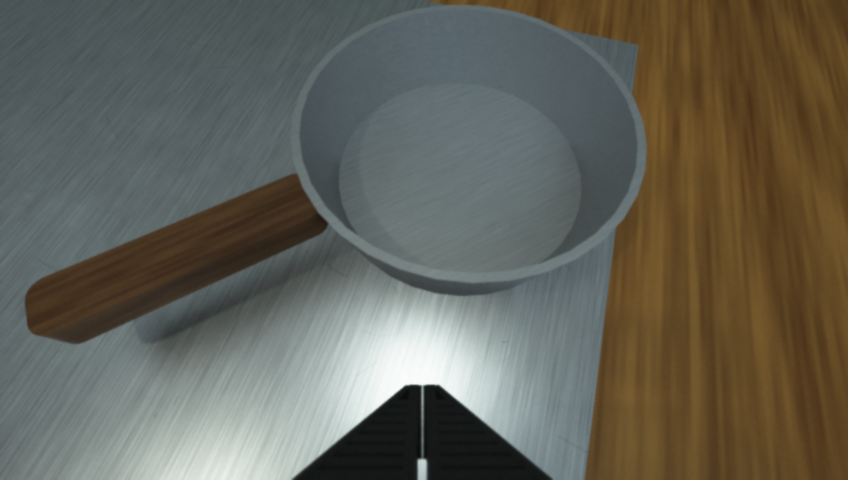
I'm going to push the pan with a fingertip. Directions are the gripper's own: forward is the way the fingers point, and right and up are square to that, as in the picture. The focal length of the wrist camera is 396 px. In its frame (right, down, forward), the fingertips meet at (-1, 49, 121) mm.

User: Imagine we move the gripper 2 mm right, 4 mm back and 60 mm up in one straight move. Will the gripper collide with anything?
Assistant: No.
